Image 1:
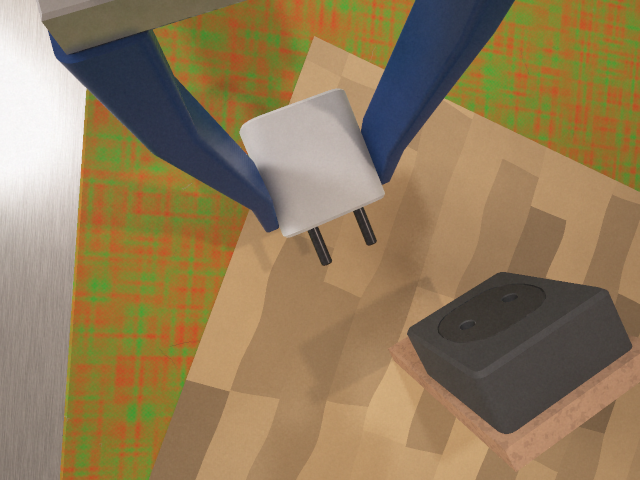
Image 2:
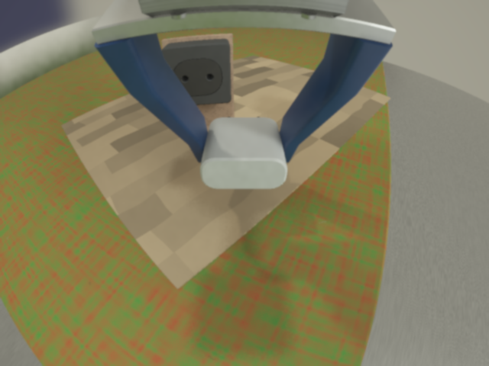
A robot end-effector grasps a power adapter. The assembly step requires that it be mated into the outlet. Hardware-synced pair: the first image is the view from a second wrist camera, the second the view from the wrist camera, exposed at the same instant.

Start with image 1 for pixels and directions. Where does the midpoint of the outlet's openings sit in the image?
(488, 310)
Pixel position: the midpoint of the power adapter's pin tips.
(350, 254)
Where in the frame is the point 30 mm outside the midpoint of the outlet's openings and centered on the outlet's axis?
(452, 236)
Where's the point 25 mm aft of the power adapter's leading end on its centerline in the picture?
(324, 192)
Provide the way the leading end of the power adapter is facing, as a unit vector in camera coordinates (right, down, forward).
[0.38, 0.92, 0.10]
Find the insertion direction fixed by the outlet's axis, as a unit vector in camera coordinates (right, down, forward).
[0.47, 0.88, 0.11]
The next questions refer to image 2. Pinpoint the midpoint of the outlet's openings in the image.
(197, 77)
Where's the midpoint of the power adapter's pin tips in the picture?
(243, 119)
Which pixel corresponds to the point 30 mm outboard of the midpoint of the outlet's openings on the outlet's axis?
(194, 91)
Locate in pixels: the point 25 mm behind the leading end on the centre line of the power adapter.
(243, 139)
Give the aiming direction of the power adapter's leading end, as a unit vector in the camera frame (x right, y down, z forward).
[0.00, -0.67, 0.74]
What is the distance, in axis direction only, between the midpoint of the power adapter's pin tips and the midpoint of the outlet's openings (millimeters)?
39.3
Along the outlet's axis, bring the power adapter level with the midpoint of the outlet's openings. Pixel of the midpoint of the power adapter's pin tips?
(239, 96)
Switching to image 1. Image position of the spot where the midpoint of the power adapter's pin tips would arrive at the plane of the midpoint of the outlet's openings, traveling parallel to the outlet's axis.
(396, 341)
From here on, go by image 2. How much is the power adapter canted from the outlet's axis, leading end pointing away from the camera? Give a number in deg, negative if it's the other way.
0.1
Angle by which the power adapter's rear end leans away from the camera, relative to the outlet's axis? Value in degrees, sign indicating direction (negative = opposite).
-0.1
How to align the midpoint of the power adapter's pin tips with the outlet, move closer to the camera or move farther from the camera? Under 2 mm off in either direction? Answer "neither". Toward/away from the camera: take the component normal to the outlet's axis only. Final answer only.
Closer
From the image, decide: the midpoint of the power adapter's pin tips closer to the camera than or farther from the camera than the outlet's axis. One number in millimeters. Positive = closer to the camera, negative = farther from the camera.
-16.8
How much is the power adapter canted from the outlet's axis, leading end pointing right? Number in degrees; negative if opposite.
5.4
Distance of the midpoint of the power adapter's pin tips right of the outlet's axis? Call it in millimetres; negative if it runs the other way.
31.8
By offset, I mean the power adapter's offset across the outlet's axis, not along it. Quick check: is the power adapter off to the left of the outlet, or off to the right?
It's off to the right.
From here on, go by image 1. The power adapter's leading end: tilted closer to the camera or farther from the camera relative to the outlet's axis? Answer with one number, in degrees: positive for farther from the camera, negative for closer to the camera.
-1.5
